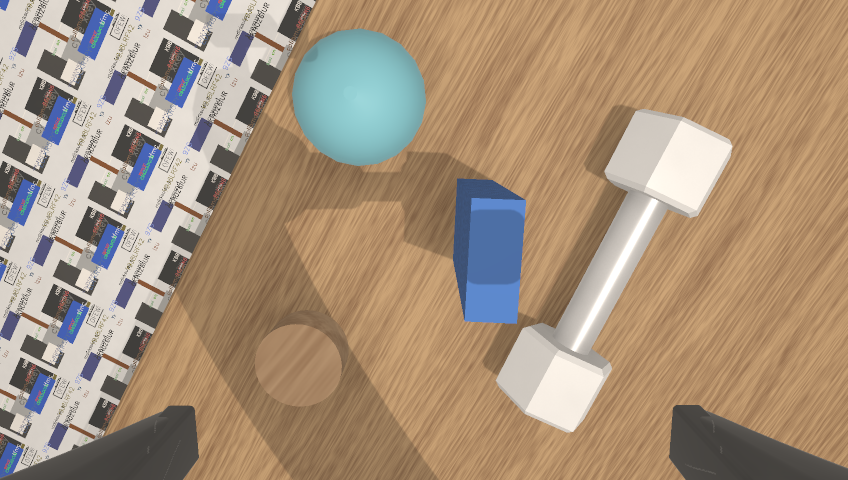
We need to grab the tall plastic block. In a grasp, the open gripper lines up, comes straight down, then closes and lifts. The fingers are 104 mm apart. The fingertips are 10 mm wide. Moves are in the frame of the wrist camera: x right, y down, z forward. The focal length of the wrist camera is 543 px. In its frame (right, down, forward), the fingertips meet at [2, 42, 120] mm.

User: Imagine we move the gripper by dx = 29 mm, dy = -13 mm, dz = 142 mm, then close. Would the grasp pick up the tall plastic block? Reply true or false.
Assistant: true

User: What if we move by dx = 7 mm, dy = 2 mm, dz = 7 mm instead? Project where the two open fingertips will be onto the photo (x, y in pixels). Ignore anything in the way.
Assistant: [240, 431] and [685, 430]

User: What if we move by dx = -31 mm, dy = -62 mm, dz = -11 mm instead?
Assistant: [17, 145] and [536, 141]
